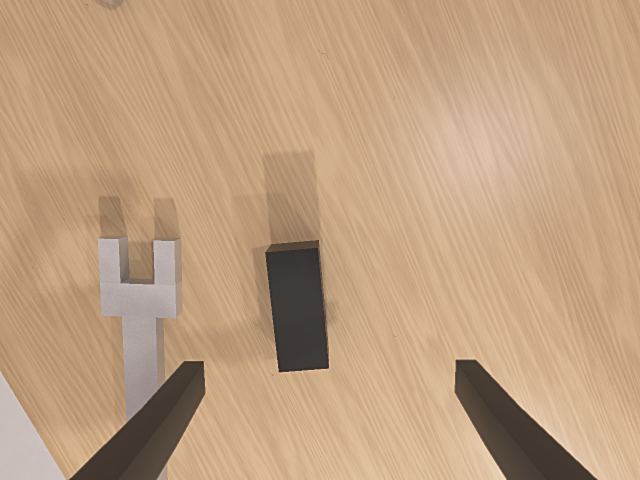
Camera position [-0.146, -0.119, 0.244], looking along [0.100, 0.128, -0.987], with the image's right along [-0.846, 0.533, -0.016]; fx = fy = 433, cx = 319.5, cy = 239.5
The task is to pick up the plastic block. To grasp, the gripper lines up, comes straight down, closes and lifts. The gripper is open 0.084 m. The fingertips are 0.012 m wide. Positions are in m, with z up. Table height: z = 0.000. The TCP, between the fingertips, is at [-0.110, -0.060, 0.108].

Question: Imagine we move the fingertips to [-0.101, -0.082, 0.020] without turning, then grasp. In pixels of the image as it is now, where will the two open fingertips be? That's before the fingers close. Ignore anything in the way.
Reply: [213, 274] and [371, 273]

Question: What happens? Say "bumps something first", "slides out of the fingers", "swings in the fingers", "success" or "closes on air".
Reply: success
